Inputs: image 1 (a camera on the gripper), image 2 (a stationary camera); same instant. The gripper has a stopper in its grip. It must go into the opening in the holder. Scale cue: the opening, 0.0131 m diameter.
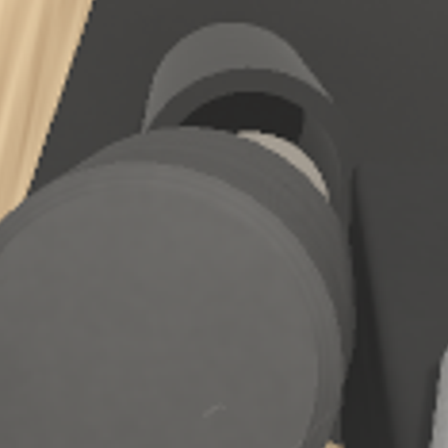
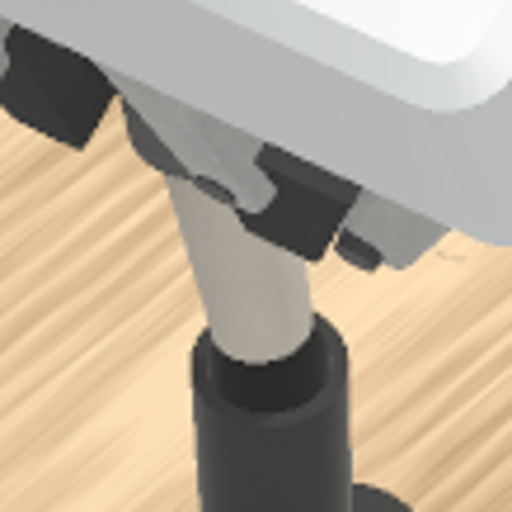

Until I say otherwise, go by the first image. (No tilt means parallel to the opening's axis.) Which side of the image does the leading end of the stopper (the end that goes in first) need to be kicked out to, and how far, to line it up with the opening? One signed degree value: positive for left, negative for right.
8°
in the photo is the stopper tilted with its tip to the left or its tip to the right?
right
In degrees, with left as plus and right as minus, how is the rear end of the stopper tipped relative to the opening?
+8°
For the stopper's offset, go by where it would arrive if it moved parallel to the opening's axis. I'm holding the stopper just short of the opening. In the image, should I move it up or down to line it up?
up
